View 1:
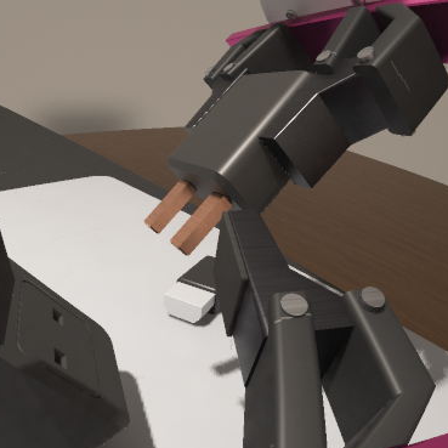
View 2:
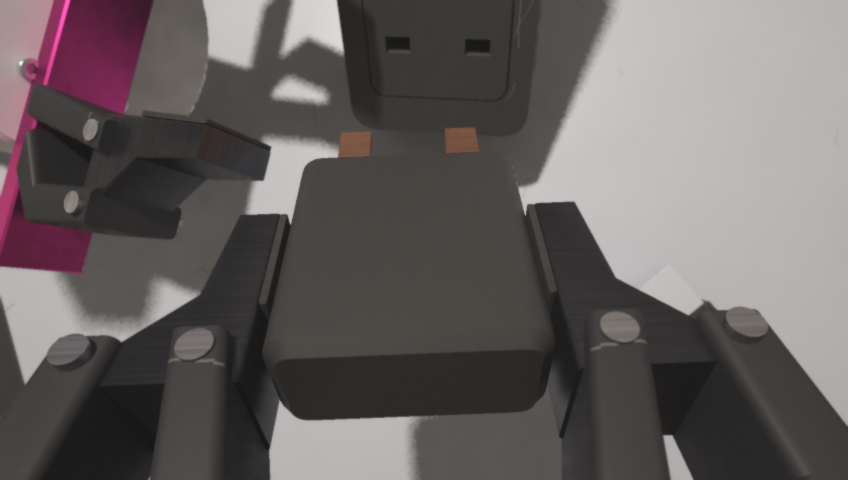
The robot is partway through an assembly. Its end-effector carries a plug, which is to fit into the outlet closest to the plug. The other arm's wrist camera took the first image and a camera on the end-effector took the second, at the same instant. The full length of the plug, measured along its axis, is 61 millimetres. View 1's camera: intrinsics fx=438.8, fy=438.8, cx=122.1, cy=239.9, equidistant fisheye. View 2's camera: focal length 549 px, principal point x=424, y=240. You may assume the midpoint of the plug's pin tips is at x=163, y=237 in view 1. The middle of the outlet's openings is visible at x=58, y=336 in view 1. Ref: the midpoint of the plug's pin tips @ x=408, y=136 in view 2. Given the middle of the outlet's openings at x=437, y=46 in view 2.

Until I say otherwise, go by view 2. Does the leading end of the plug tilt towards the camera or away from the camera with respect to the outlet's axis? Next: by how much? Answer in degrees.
away, 3 deg
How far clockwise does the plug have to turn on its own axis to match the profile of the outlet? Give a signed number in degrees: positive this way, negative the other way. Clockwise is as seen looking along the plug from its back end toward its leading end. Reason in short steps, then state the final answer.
Across its leading end, its midline runs from x=342, y=139 to x=474, y=134
Matched to the outlet, that would run from x=342, y=139 to x=474, y=133
So it's rolled about 0°
Answer: 0
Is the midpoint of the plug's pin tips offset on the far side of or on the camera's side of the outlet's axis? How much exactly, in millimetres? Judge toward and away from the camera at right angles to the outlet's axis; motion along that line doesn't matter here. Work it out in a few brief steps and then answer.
View 2: leading end at x=408, y=136, outlet at x=437, y=46
View 1: leading end at x=163, y=237, outlet at x=58, y=336
Let g be the gap along the axis, d the offset away from view 2's camera, and s the offset to the right in view 2
s ≈ 0.1 mm
In view 2 it looks 19.3 mm out along the axis: 0.42 g + 0.91 d = 19.3
In view 1 it looks 40.7 mm out along the axis: 0.9 g + 0.07 d + 0.43 s = 40.7
Solving: g = 45.1 mm, d = 0.4 mm
Answer: far side, 0.4 mm
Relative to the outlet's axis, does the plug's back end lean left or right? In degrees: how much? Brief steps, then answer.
Leading end at x=408, y=136
50 mm back along its center line: x=410, y=321
If it were straight, that would be at x=350, y=318
The difference has a component of 57.9 px right
At about 6.7 px/mm, that's 57.9 / 6.7 = 8.6 mm
Its back end leans asin(8.6 / 50) = 10° that way, so its leading end points left
Answer: right, 10 deg
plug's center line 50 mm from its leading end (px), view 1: x=269, y=115
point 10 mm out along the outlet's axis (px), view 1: x=80, y=316
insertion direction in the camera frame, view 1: [-0.70, 0.69, 0.19]
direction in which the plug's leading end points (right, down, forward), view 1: [-0.66, 0.75, 0.02]
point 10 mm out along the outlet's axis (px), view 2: x=431, y=62
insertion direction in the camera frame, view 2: [0.15, -0.68, 0.72]
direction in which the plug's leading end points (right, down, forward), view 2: [-0.03, -0.69, 0.73]
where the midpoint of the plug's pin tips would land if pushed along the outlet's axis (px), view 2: x=437, y=47
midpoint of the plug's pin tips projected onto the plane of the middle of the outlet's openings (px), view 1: x=59, y=336
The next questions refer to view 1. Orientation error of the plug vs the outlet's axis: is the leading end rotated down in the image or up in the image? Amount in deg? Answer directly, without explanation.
down, 4 deg
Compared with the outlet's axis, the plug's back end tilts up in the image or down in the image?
up
